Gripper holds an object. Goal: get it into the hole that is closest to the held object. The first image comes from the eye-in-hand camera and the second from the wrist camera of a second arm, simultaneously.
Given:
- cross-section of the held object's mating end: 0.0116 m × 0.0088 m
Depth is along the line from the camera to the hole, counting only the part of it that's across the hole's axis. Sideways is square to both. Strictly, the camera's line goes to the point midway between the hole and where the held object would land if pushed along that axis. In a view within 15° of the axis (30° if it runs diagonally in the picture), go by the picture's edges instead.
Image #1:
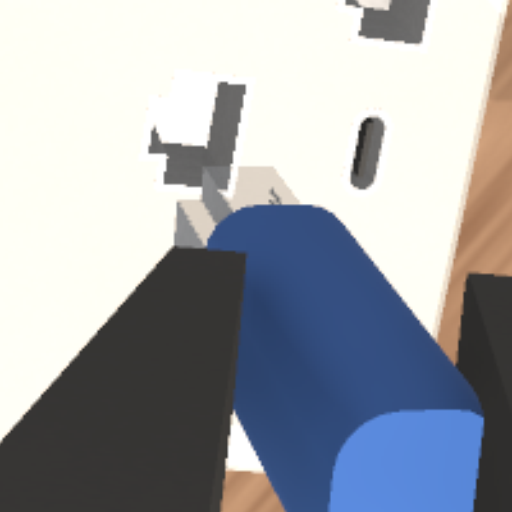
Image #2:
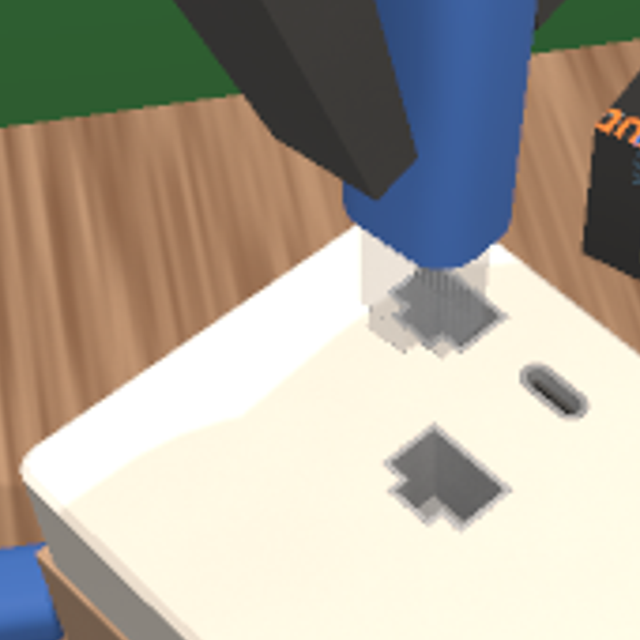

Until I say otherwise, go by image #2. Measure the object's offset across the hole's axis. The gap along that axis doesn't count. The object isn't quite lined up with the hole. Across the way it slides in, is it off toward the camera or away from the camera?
toward

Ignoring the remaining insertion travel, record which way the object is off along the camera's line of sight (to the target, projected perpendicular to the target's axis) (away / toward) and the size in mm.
Toward, 0.6 mm

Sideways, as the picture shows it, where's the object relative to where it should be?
Too far left

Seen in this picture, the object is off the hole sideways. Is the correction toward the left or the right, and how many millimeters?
Toward the right, 3.0 mm

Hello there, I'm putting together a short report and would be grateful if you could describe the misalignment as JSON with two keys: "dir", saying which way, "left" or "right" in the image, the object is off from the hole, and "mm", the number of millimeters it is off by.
{"dir": "left", "mm": 3.0}

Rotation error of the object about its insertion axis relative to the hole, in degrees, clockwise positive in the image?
-5

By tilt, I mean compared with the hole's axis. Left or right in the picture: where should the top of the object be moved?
Left

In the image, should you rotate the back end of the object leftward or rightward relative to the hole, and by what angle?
Leftward, 3°

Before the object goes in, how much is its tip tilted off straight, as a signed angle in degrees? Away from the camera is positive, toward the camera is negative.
-3°

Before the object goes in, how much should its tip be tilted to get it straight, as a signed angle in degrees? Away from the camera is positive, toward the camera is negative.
+3°

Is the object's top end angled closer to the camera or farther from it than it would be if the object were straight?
It's angled farther from the camera.
